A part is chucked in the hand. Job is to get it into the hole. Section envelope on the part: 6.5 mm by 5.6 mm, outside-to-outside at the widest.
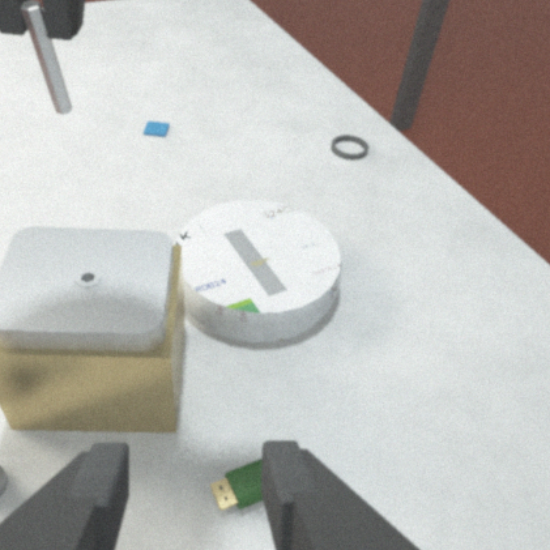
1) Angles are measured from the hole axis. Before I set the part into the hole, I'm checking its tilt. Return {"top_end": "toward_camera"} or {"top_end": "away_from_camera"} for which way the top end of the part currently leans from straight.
{"top_end": "toward_camera"}

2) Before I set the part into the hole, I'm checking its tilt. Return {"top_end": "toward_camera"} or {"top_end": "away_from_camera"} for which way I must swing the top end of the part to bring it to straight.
{"top_end": "away_from_camera"}

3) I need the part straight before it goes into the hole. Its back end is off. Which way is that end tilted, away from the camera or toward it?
Toward the camera.

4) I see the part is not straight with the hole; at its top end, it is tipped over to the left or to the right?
It is tipped to the left.

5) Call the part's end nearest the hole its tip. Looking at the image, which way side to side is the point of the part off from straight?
Right

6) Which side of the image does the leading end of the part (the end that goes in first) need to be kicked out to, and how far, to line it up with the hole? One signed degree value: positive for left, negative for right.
5.9°

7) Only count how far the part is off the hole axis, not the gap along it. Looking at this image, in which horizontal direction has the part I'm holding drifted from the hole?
To the right.

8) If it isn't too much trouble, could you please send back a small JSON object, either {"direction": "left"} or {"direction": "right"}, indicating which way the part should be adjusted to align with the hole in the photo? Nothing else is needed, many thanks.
{"direction": "left"}

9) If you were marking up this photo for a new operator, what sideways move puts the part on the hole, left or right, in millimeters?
Left, 4.4 mm

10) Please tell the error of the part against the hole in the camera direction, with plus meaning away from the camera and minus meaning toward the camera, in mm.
-1.6 mm

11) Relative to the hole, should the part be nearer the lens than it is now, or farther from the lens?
Farther
